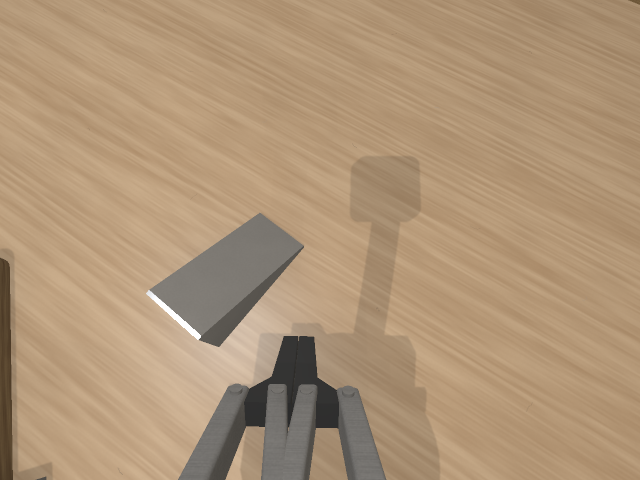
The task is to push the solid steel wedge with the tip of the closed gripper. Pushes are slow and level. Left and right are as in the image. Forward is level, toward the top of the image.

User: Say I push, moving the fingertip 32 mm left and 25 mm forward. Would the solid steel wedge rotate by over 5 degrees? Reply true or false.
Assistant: false
